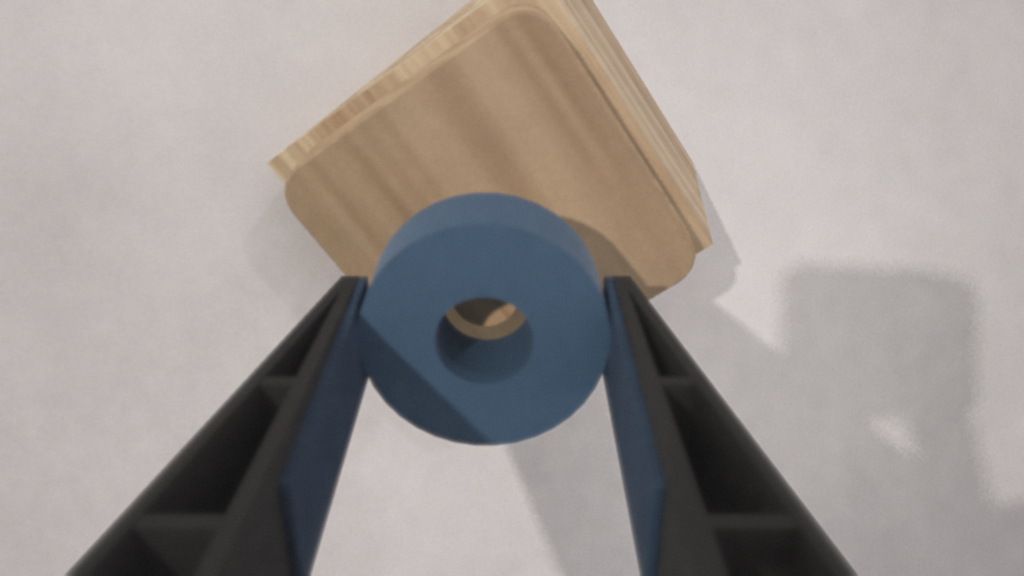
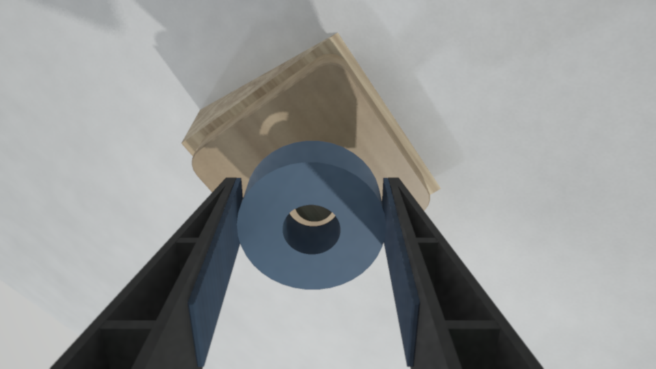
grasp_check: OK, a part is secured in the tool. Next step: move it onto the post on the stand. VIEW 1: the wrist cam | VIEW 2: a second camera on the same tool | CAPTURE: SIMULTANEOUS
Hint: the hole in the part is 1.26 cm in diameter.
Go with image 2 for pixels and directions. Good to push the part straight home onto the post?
Yes. It's lined up and straight, so guide it straight on.
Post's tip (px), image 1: [484, 296]
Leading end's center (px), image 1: [486, 300]
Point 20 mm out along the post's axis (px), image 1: [479, 368]
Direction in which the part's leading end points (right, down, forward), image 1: [0.00, -0.42, 0.91]
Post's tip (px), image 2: [314, 204]
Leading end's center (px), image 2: [313, 203]
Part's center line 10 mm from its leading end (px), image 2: [311, 225]
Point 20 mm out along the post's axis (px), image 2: [311, 252]
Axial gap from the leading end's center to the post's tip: 0.1 mm
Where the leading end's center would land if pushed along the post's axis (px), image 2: [313, 202]
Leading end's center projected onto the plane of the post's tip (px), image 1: [486, 299]

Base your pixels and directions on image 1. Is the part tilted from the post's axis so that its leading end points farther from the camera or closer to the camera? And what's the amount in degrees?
0.0 degrees

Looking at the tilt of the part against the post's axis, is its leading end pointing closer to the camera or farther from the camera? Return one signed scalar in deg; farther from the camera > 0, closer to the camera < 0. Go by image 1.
0.0
